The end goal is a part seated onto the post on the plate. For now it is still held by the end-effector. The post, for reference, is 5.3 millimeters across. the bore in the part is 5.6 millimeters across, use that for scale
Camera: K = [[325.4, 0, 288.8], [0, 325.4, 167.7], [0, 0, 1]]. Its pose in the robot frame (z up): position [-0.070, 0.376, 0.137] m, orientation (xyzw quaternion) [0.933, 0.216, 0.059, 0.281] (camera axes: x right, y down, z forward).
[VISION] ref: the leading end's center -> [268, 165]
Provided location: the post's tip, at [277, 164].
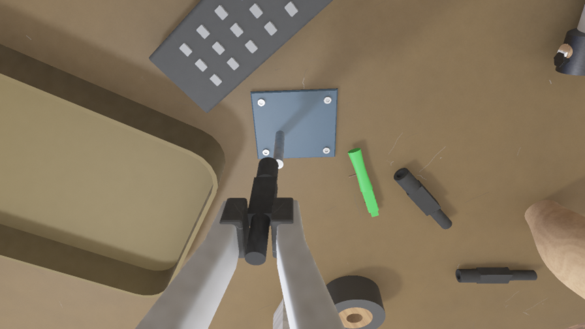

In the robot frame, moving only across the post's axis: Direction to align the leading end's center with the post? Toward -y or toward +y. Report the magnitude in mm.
+y, 2.2 mm
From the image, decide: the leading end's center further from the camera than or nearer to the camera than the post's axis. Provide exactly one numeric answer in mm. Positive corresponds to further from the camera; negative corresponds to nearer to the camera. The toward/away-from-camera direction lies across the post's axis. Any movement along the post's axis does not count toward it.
0.7
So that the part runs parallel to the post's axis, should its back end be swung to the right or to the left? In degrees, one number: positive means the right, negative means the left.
1
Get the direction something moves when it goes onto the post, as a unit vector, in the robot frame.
[0.00, 0.00, -1.00]
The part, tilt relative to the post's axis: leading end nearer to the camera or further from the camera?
nearer
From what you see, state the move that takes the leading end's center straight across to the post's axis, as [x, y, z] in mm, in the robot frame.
[4.0, 2.2, 0.0]
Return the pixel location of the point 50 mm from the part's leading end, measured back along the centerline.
[257, 245]
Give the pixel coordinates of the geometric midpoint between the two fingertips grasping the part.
[261, 215]
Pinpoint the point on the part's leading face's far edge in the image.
[267, 172]
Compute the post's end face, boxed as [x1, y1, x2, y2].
[272, 159, 283, 168]
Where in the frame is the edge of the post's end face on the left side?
[272, 163]
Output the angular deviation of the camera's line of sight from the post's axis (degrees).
33°
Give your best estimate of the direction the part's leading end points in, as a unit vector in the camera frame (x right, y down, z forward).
[0.03, -0.60, 0.80]
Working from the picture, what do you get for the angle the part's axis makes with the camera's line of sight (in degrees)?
37°
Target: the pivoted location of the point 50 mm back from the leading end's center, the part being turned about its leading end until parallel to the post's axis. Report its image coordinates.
[259, 239]
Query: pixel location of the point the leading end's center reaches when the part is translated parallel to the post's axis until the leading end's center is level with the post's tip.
[268, 164]
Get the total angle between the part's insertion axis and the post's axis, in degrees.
4°
